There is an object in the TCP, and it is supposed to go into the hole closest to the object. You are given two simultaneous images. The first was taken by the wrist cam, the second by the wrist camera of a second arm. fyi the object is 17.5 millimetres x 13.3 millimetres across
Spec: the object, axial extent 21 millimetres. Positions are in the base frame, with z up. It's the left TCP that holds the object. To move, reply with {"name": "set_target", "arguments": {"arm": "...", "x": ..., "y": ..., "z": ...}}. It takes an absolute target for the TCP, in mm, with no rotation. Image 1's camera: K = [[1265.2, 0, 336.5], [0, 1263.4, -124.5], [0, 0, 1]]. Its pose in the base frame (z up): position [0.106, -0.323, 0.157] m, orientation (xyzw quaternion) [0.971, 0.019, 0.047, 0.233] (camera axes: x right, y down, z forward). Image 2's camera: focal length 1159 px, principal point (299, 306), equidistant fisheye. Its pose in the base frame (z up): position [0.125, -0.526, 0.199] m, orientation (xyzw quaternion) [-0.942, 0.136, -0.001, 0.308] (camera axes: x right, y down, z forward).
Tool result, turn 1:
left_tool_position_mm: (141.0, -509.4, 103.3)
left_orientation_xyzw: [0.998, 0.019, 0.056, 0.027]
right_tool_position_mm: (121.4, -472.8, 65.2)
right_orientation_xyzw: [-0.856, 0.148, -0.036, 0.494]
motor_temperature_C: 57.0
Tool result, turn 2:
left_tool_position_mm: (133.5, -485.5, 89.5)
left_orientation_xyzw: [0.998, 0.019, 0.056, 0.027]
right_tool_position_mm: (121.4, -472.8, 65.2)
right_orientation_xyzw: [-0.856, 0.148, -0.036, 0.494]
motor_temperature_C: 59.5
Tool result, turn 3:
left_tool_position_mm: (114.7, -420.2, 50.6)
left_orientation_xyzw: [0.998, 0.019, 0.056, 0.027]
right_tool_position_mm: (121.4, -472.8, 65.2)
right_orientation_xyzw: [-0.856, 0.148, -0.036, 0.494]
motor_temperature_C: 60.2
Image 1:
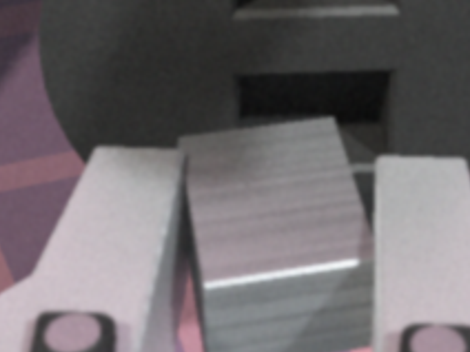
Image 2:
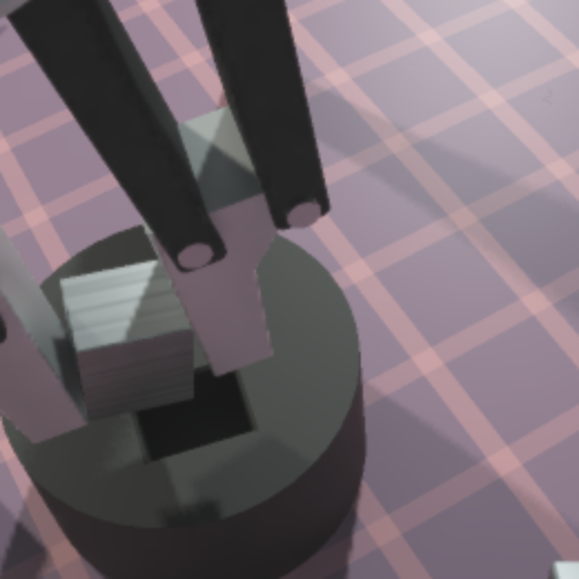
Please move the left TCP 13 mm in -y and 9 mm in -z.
{"name": "set_target", "arguments": {"arm": "left", "x": 114.7, "y": -433.2, "z": 41.6}}
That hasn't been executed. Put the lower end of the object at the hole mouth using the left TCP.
{"name": "set_target", "arguments": {"arm": "left", "x": 122.3, "y": -422.4, "z": 39.5}}
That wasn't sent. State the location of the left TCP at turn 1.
(141.0, -509.4, 103.3)
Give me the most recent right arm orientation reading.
[-0.856, 0.148, -0.036, 0.494]
